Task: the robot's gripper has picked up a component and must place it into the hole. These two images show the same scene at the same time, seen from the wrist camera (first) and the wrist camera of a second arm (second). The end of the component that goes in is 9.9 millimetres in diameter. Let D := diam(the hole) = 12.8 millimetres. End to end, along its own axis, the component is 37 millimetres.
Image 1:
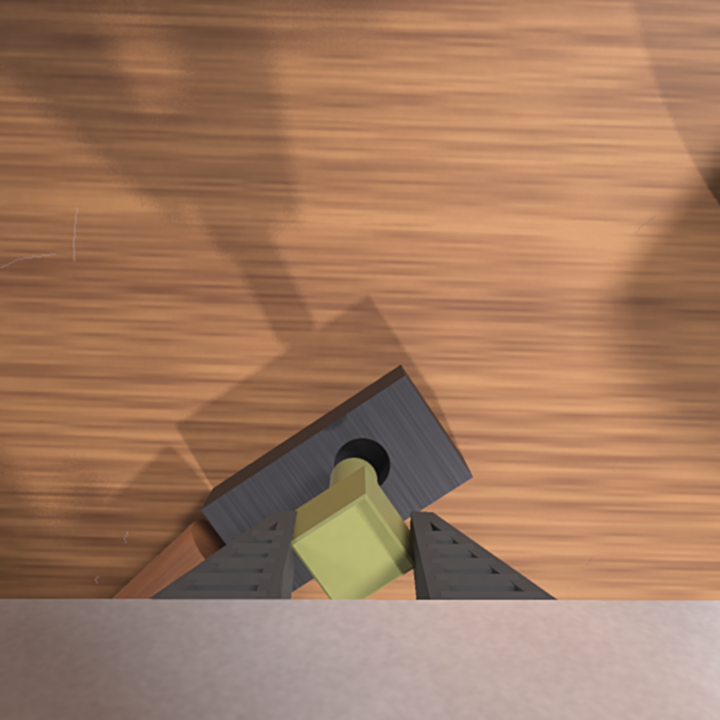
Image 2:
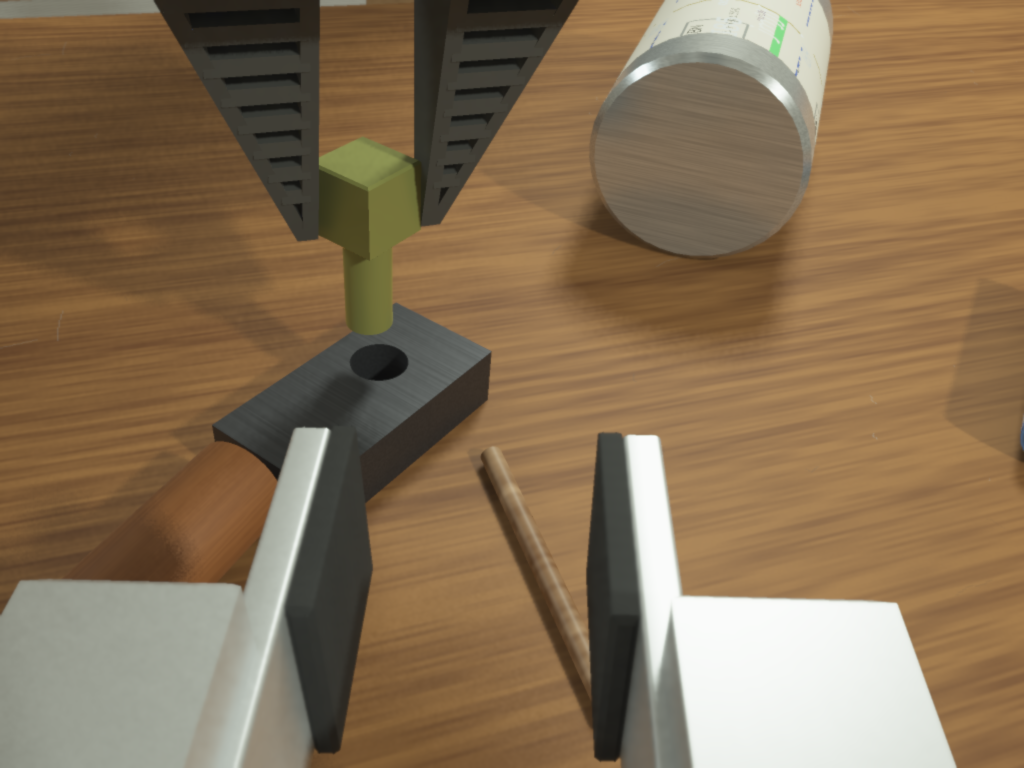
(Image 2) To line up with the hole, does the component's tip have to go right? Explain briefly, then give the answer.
Tip at (369, 320), hole at (379, 362)
Gap along the axis ≈ 11.4 mm
Pushed straight in, it lands at (370, 362)
Its miss has a component of 8.9 px left
Scale that way ≈ 4.6 px/mm
Offset = 8.9 / 4.6 = 1.9 mm
Answer: yes
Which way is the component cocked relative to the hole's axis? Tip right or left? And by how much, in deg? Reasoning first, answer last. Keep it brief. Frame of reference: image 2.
Tip at (369, 320)
30 mm back along its center line: (366, 194)
If it were straight, that would be at (366, 194)
The difference has a component of 0.0 px right
At about 5.29 px/mm, that's 0.0 / 5.29 = 0.0 mm
Its tail end leans asin(0.0 / 30) = 0° that way
Answer: 0 degrees
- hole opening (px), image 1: (362, 465)
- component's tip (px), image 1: (353, 480)
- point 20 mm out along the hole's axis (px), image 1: (363, 496)
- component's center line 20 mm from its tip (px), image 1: (353, 516)
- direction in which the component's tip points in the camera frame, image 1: [-0.01, -0.17, 0.99]
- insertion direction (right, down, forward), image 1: [-0.01, -0.17, 0.99]
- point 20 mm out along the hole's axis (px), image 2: (377, 286)
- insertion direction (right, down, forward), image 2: [-0.08, 0.76, 0.65]
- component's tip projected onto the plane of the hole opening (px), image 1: (353, 463)
